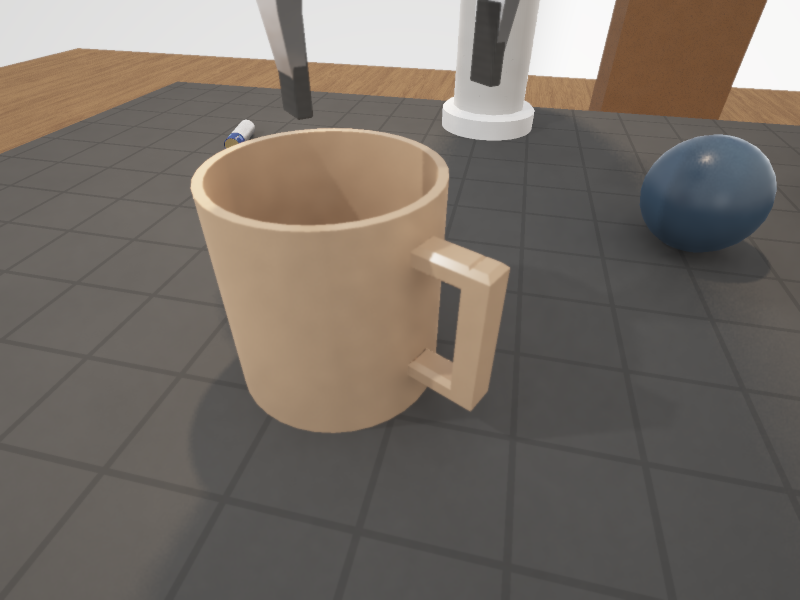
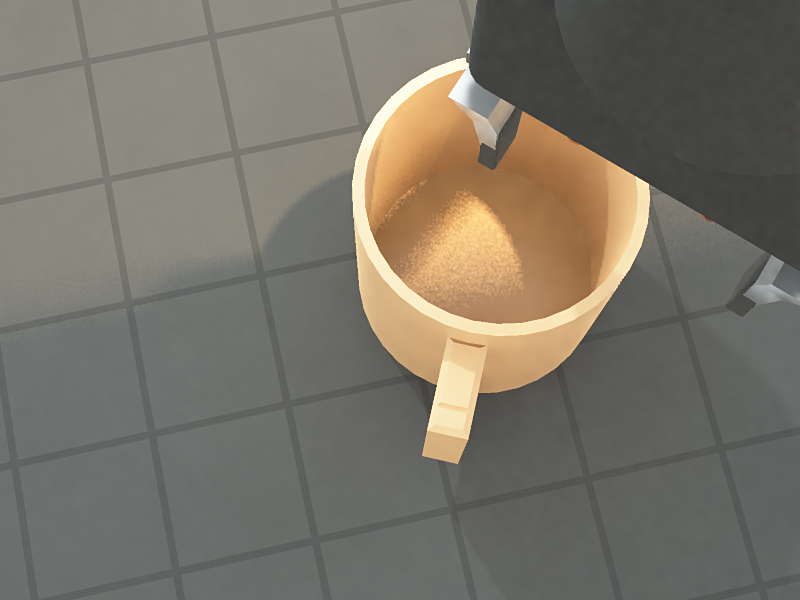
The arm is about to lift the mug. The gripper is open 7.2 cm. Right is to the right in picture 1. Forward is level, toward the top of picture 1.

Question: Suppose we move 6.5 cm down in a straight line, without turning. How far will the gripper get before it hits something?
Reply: All the way
